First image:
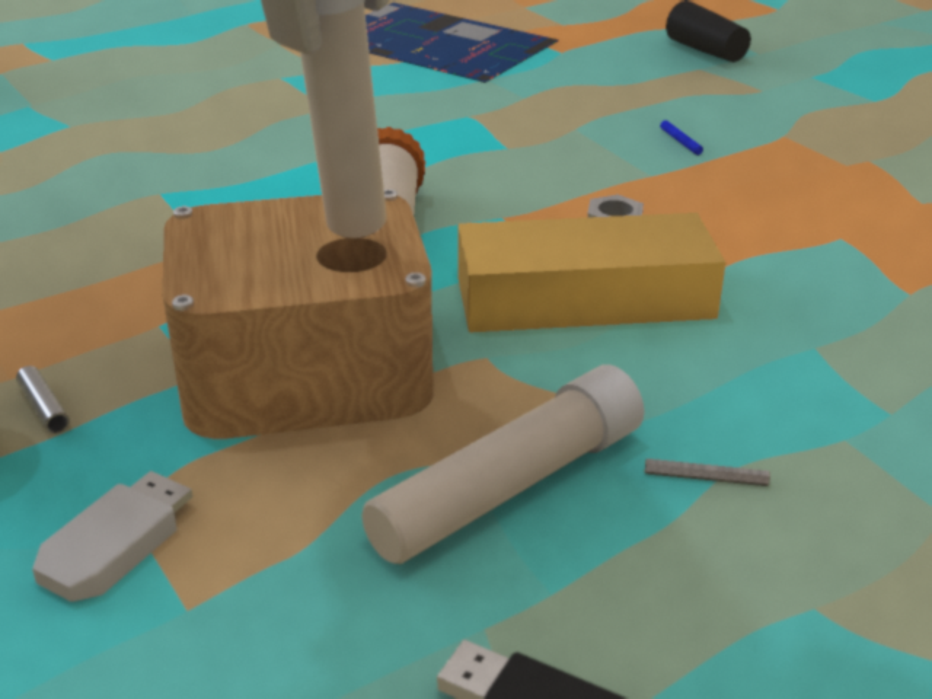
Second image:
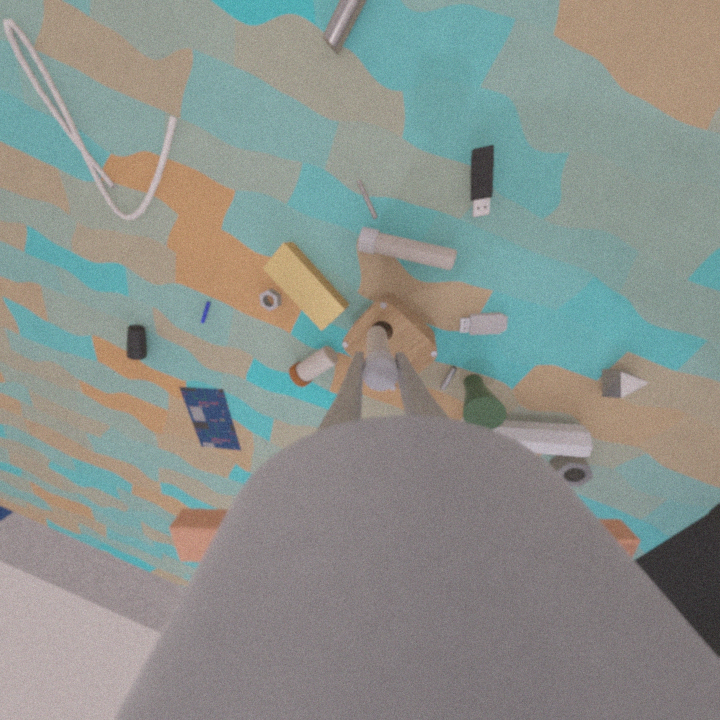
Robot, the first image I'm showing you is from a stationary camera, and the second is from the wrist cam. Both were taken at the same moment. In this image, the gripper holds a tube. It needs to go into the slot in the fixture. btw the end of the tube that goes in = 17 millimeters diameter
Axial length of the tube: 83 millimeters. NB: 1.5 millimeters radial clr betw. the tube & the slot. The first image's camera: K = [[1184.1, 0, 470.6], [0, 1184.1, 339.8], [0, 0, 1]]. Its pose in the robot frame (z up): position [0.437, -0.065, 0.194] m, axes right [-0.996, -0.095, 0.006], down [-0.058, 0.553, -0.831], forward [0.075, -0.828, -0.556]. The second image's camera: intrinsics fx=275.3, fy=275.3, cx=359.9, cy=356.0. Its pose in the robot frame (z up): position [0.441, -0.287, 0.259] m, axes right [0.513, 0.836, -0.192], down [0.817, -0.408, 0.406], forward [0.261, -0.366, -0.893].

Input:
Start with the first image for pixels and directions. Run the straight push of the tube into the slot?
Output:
No. Swing the tube's rear end 3° right and 10° to the far side, pivoting on its tip. Shift the tube 0.0019 m left and 0.0027 m to the near side. Then guide it straight in.
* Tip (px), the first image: (356, 221)
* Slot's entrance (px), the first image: (351, 254)
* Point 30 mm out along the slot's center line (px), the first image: (346, 157)
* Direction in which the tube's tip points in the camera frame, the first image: [0.04, 0.72, 0.69]
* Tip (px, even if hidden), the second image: (376, 335)
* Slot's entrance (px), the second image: (381, 331)
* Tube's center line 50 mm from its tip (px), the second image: (378, 355)
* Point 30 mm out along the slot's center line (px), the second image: (377, 343)
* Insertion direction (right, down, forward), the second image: [0.19, -0.41, 0.89]
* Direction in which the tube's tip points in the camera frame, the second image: [0.03, -0.35, 0.94]
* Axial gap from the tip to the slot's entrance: 0.0090 m
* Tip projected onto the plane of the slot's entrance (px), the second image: (378, 331)
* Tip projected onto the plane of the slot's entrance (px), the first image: (358, 249)
